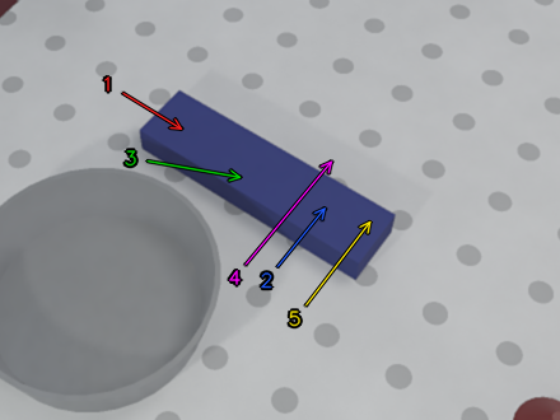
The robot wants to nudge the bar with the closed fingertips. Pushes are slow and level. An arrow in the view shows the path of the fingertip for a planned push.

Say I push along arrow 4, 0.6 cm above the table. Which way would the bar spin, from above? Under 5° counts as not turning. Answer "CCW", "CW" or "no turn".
CCW
